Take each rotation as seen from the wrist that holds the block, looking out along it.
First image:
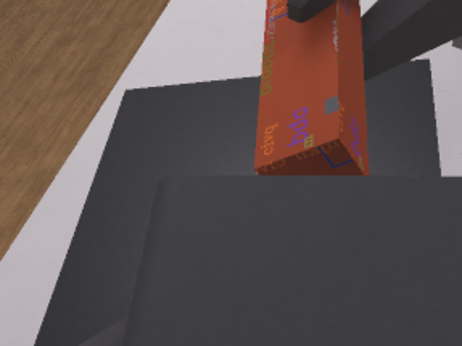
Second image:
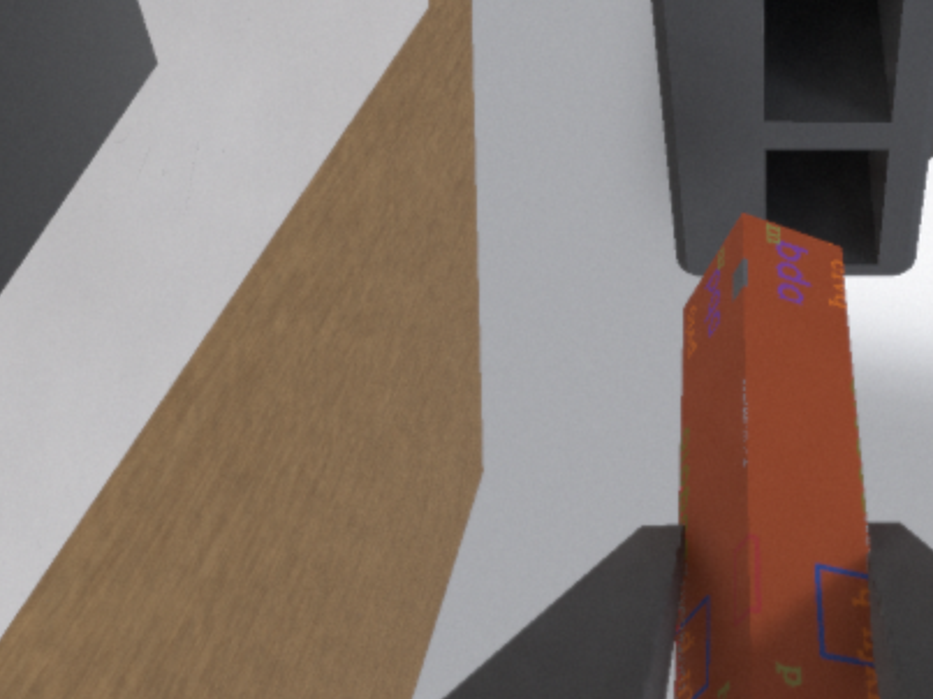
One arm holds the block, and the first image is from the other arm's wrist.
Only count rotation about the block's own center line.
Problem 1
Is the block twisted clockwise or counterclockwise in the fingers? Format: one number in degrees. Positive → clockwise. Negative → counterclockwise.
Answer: +26
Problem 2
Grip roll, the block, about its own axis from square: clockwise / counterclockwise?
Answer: clockwise
